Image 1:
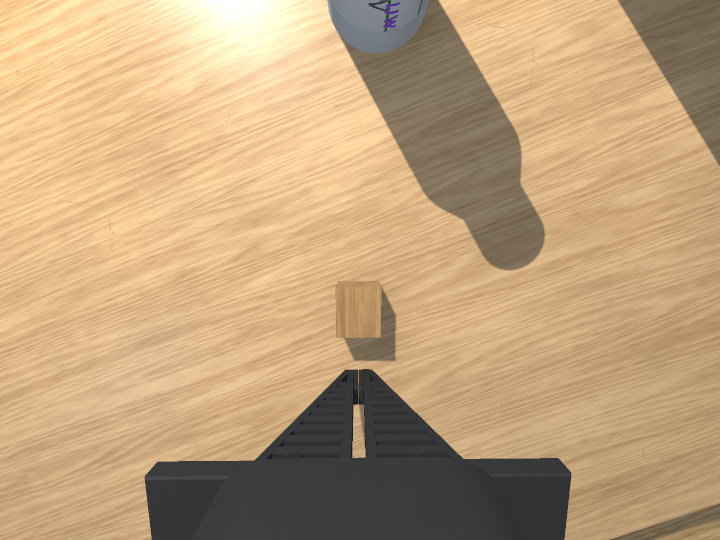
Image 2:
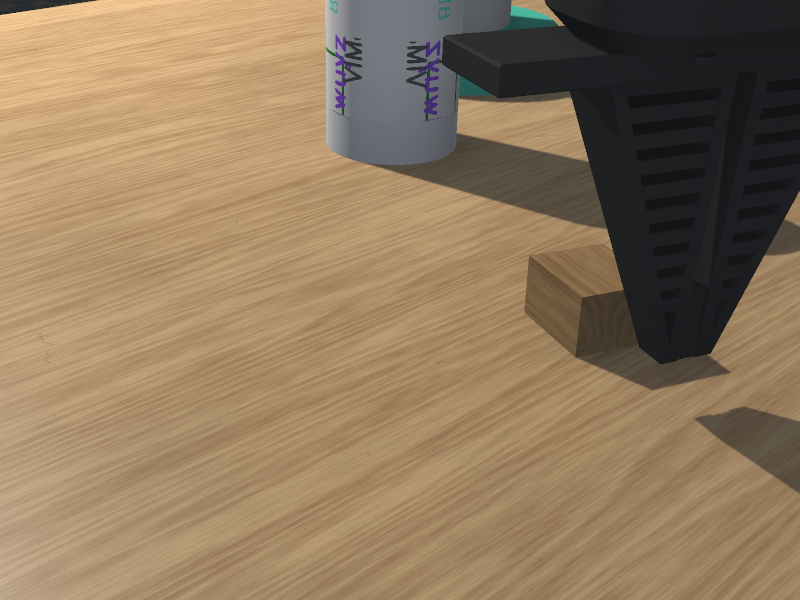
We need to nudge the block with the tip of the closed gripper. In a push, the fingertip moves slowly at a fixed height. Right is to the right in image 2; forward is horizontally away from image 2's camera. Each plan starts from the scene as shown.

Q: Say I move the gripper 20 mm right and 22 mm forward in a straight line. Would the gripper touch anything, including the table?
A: No

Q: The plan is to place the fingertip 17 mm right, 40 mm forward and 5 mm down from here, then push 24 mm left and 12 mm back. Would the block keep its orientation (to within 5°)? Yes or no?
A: No
